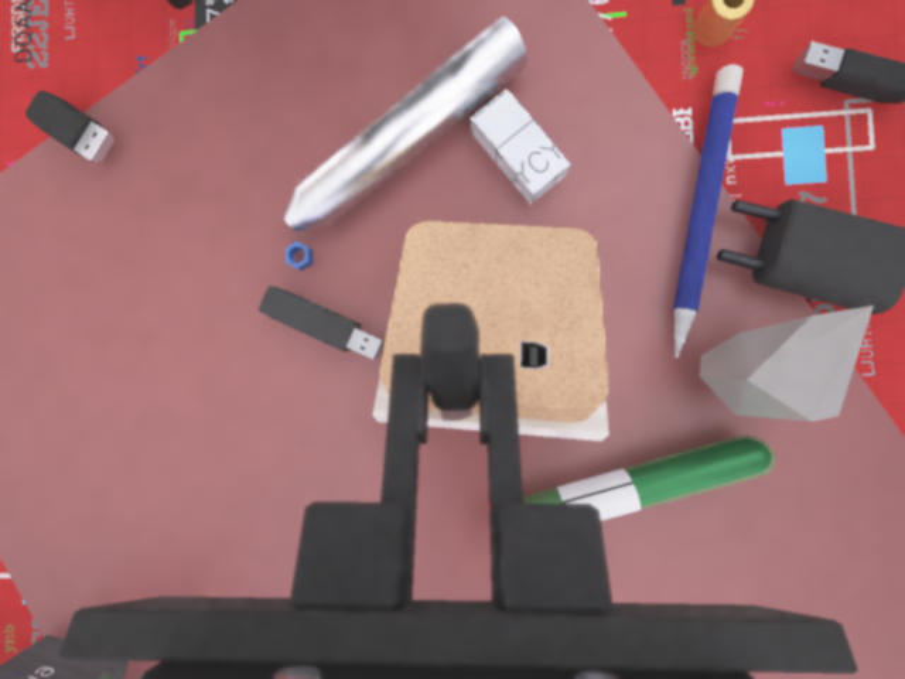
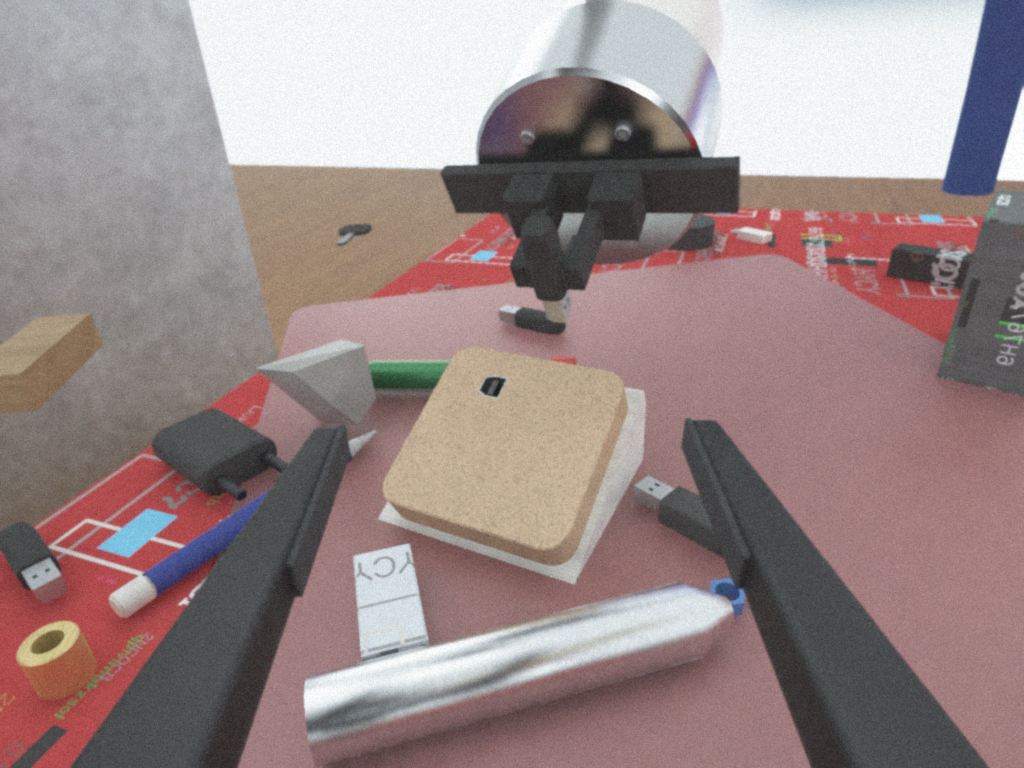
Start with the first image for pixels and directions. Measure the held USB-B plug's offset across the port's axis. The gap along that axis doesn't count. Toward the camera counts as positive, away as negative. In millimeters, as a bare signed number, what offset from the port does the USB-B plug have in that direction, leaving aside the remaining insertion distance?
26
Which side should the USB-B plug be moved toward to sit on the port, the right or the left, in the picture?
right
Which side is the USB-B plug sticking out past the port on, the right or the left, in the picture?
left
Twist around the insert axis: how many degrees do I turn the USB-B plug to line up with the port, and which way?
5°, clockwise
